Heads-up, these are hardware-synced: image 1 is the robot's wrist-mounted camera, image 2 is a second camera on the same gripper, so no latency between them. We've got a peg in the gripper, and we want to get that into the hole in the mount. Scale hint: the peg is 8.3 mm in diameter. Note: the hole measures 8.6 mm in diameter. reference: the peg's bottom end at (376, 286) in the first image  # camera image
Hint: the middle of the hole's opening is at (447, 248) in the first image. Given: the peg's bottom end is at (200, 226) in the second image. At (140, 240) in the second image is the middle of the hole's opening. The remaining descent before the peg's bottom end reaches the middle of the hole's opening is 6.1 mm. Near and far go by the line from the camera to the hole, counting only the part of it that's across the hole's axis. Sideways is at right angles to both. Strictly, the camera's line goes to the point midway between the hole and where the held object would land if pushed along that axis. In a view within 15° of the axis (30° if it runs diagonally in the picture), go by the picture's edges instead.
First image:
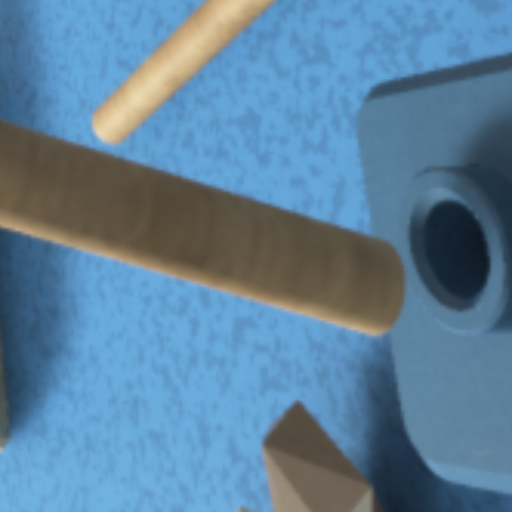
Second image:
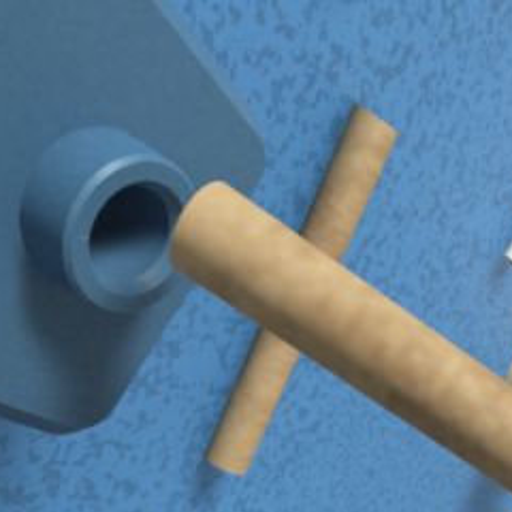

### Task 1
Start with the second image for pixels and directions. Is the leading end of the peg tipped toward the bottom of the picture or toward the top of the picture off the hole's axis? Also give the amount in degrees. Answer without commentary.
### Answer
up, 1 degree

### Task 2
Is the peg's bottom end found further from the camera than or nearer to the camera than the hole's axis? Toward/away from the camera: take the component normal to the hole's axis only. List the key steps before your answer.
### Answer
The second image: leading end at (200, 226), hole at (140, 240)
The first image: leading end at (376, 286), hole at (447, 248)
Let g be the gap along the axis, d the offset away from the second image's camera, and s the offset downward in the second image
s ≈ -3.8 mm
In the second image it looks 3.1 mm out along the axis: 0.79 g + 0.62 d + 0.02 s = 3.1
In the first image it looks 3.0 mm across the axis (down is positive): -1.0 d - 0.09 s = 3.0
Solving: g = 6.1 mm, d = -2.7 mm
Answer: nearer

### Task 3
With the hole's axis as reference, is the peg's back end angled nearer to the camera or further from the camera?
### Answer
further

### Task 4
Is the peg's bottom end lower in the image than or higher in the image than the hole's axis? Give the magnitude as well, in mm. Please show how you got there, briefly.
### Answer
Leading end at (200, 226), hole at (140, 240)
Gap along the axis ≈ 6.1 mm
Pushed straight in, it lands at (140, 187)
Its miss has a component of 44.6 px toward the top of the picture
Scale that way ≈ 11.64 px/mm
Offset = 44.6 / 11.64 = 3.8 mm
Answer: higher, 3.8 mm
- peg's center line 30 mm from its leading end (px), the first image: (93, 200)
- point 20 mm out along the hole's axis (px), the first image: (268, 254)
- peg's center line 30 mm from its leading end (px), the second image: (503, 434)
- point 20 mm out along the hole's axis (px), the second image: (328, 363)
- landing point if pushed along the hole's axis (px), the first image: (428, 284)

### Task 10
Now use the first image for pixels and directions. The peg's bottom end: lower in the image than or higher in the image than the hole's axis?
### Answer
lower
